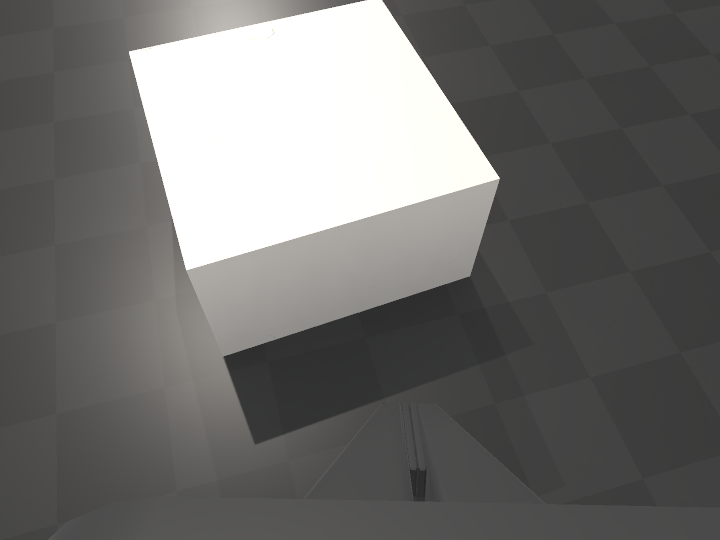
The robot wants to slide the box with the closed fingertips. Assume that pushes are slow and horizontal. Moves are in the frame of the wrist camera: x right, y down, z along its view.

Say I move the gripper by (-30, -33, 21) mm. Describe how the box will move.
It slides, and turns clockwise by about 15° (seen from above).

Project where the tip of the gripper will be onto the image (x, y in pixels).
(273, 252)

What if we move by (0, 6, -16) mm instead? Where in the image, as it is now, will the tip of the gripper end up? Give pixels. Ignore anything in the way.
(414, 470)

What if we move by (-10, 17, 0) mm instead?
(357, 502)
